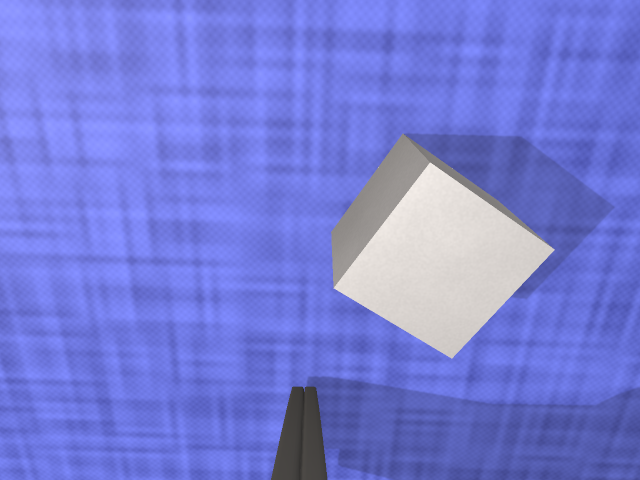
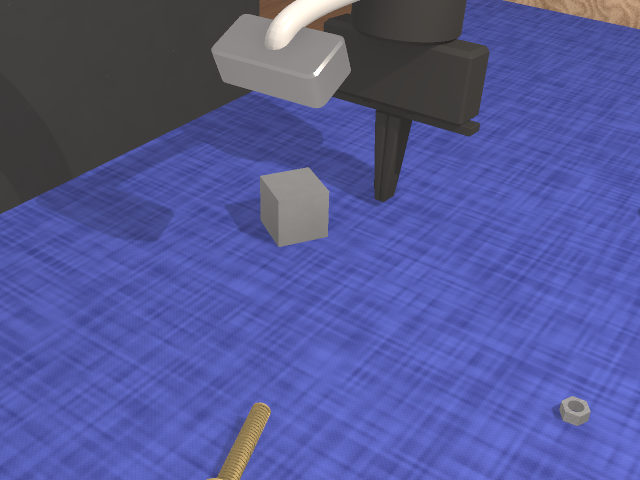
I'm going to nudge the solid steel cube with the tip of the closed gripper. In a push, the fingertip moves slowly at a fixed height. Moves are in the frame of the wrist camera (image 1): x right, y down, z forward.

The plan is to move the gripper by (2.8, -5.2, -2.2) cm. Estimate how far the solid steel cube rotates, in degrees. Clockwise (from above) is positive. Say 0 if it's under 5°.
0
